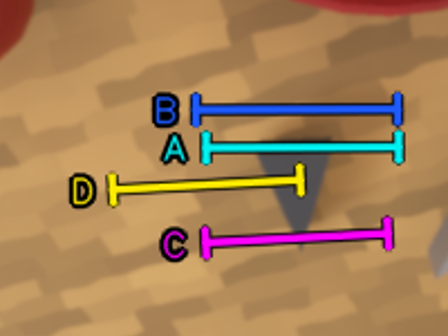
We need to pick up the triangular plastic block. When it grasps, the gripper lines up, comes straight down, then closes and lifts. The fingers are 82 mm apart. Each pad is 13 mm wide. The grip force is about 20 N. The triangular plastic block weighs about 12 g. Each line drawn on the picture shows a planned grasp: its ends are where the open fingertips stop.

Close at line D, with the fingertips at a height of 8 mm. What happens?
A finger hits the triangular plastic block on the way in.
